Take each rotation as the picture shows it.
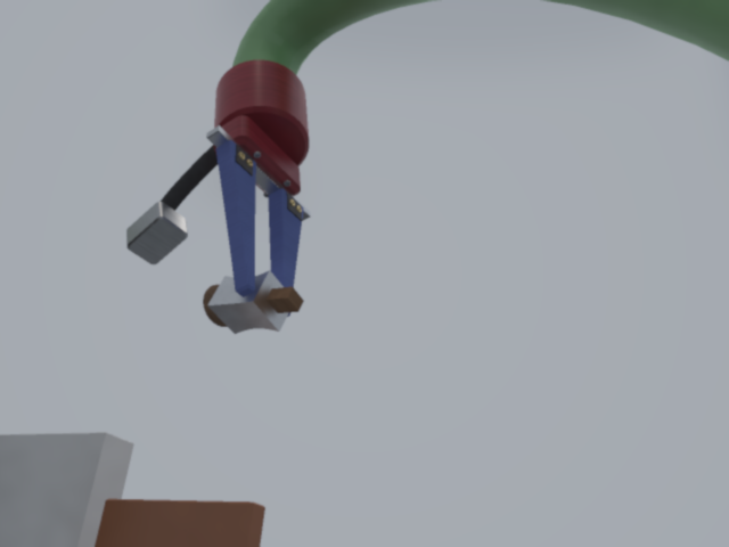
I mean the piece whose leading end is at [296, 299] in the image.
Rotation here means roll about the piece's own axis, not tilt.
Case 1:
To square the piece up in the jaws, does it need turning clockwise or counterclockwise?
counterclockwise
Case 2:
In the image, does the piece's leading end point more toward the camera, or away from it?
toward
